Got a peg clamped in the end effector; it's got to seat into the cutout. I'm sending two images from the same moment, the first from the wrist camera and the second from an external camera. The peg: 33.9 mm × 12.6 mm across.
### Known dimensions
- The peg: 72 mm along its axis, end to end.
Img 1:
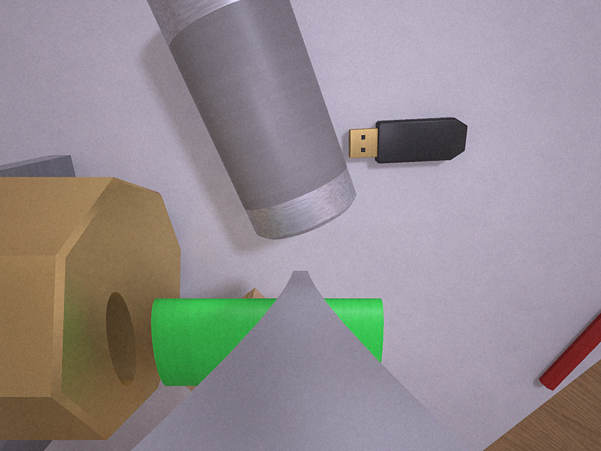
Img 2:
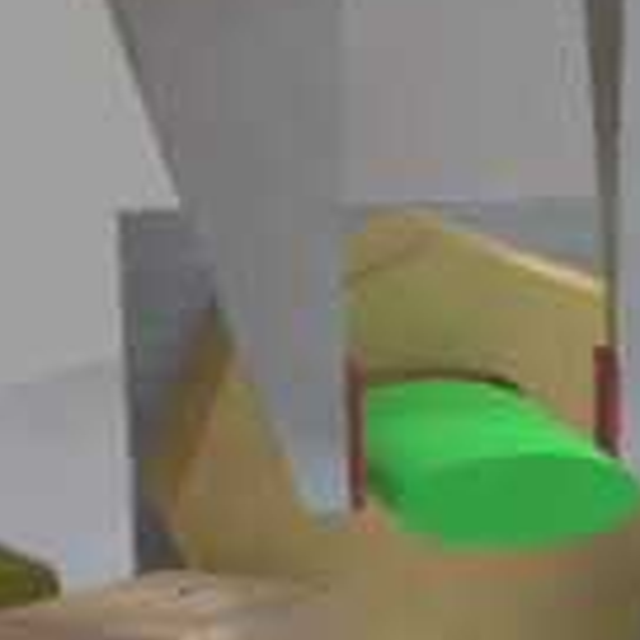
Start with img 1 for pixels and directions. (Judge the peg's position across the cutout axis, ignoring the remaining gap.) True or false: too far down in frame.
True
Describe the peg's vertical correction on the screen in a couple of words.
Move it up
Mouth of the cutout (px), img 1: [122, 340]
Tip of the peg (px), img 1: [162, 343]
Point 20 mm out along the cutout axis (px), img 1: [182, 340]
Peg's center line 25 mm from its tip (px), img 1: [237, 343]
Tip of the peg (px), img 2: [424, 420]
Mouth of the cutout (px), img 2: [414, 411]
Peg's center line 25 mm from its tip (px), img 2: [455, 445]
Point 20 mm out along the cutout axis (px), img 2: [438, 429]
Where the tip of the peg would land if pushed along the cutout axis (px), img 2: [409, 407]
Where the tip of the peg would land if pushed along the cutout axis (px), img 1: [121, 343]
